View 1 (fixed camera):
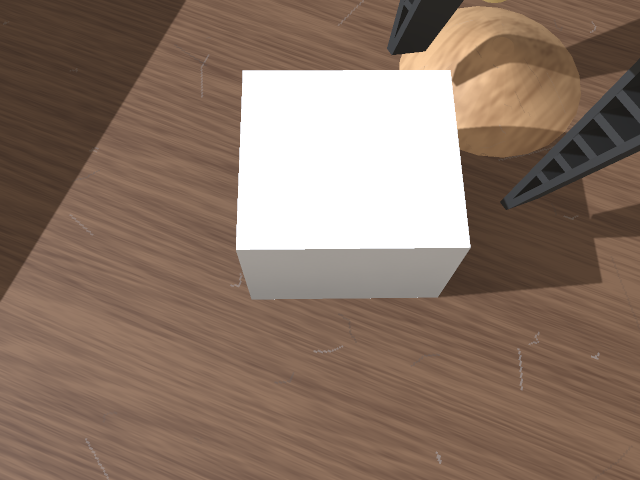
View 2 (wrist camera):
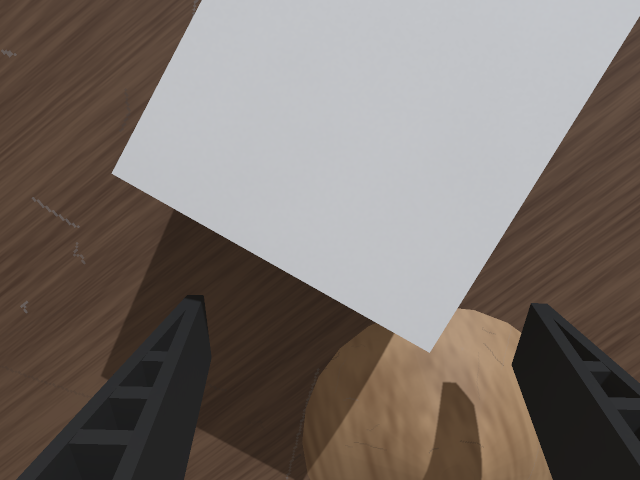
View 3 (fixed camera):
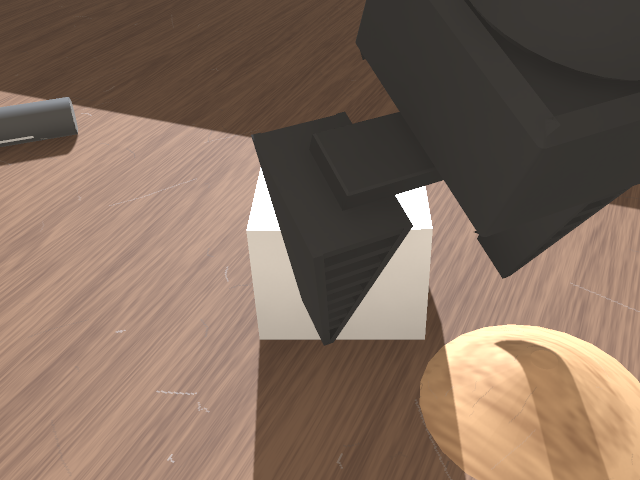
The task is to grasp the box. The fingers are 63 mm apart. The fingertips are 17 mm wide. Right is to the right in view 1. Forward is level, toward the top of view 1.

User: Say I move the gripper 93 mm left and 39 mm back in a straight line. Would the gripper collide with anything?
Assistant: Yes
